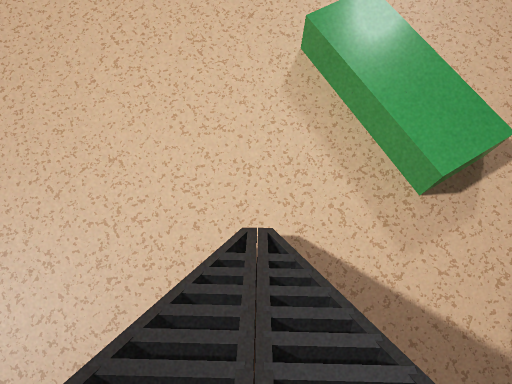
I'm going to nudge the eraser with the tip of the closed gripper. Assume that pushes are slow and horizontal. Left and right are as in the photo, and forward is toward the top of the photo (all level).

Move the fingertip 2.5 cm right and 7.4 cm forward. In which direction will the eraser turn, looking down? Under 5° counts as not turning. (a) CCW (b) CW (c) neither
b

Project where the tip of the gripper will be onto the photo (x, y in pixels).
(334, 14)

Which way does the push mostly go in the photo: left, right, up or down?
up

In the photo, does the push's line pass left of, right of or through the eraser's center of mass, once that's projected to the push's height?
Left of it

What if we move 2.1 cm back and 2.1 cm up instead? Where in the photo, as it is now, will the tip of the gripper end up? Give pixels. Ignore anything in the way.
(257, 340)
